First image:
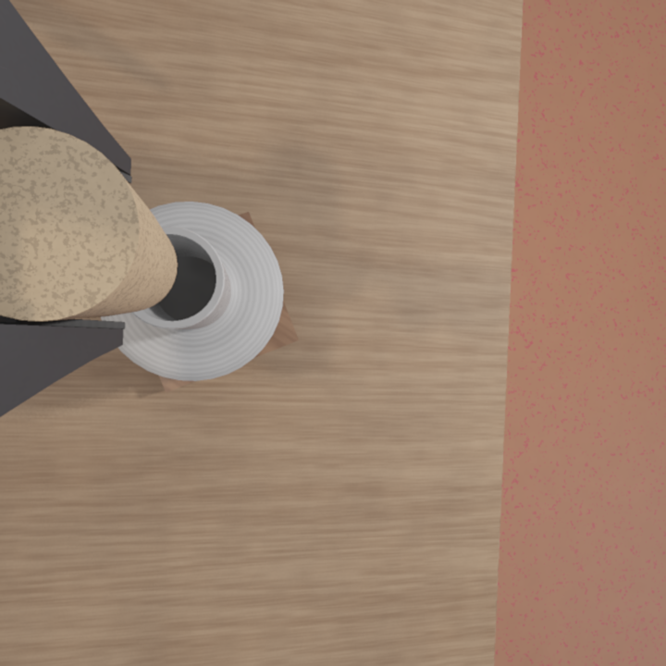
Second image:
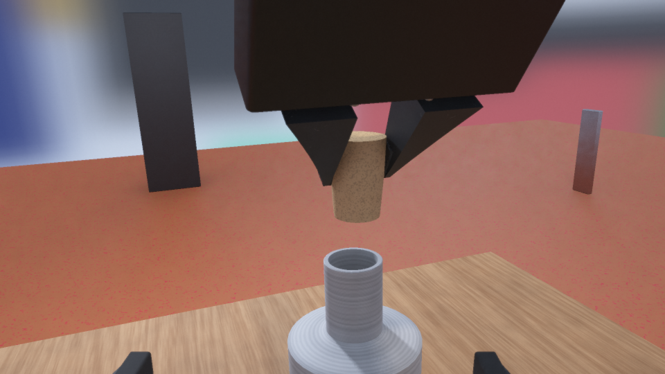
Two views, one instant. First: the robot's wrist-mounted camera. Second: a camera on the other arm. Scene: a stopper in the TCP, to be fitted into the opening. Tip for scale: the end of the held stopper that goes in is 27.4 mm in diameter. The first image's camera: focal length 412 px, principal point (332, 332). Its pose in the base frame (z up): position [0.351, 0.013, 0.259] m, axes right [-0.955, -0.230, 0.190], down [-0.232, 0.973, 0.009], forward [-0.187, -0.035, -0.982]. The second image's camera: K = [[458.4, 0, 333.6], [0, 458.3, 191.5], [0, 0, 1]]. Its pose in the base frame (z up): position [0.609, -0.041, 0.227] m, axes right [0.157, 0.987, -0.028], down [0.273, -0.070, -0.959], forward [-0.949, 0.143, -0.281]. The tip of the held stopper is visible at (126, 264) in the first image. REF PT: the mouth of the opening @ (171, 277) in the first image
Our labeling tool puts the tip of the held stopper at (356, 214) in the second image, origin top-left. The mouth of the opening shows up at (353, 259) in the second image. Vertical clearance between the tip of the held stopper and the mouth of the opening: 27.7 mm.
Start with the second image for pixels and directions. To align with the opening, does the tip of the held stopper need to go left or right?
Left
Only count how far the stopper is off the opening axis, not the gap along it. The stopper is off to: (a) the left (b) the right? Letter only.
b
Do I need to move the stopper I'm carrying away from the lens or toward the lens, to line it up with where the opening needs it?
I need to move it away from the lens.
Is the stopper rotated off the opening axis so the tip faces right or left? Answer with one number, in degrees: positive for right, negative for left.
-1.1
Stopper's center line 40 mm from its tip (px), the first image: (42, 227)
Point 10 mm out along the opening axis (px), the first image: (164, 273)
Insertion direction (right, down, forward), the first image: [-0.19, -0.01, 0.98]
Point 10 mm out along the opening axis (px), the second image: (352, 242)
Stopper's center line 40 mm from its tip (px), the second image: (357, 139)
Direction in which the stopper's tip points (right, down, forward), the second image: [0.01, 0.96, 0.29]
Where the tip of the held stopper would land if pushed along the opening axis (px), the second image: (357, 262)
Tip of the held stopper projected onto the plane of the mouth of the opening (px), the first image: (152, 277)
